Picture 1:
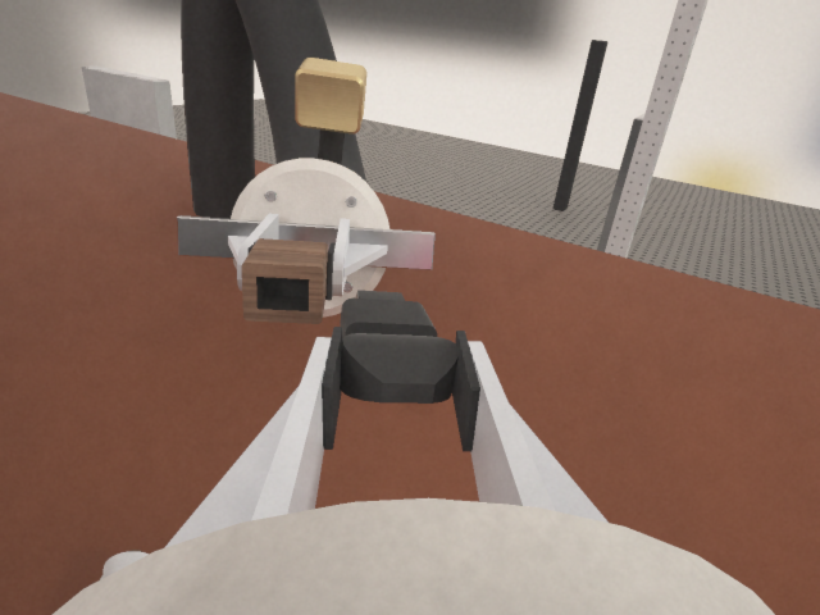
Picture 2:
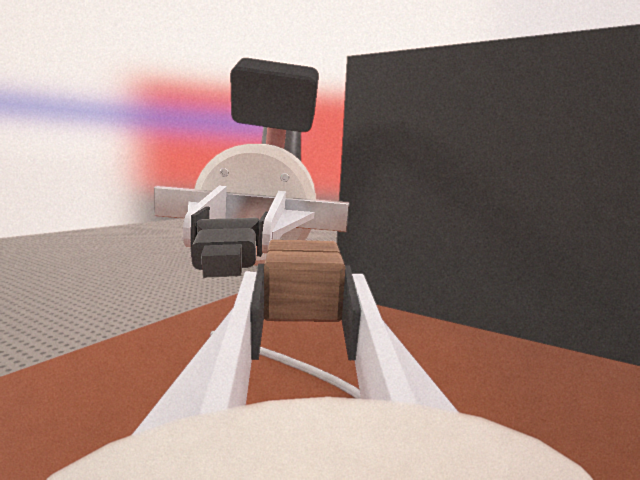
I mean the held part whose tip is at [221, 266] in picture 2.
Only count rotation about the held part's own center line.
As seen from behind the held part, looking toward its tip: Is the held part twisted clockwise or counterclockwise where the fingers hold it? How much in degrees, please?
Clockwise, 4°
